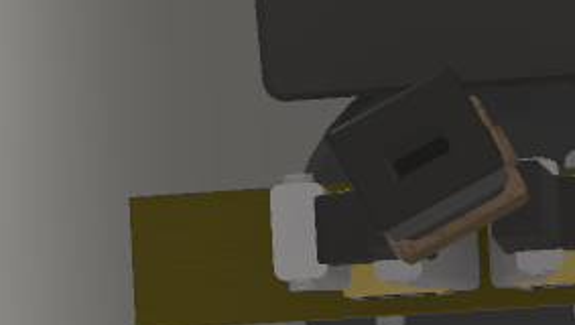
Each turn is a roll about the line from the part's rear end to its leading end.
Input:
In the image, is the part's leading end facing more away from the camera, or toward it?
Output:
Toward
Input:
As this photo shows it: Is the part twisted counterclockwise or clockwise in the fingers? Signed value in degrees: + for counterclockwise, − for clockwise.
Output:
25
